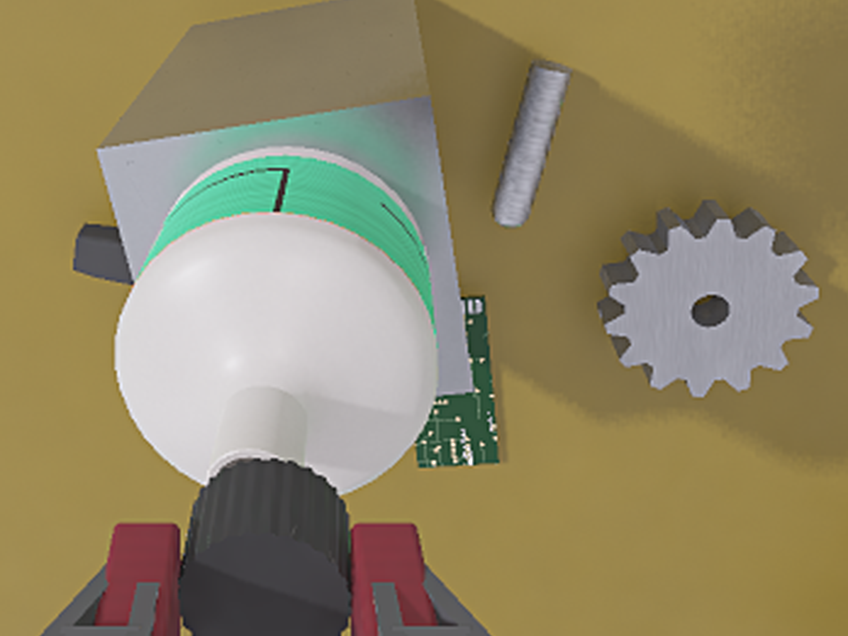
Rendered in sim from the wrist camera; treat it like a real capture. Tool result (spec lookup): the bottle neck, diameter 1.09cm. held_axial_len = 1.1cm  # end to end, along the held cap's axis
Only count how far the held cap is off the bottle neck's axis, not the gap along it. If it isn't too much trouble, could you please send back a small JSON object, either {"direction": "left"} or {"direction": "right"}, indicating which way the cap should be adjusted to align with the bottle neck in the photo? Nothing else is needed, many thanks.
{"direction": "left"}

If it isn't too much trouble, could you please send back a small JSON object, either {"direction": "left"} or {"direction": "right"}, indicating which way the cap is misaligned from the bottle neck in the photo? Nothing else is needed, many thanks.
{"direction": "right"}

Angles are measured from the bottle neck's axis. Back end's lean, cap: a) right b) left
a
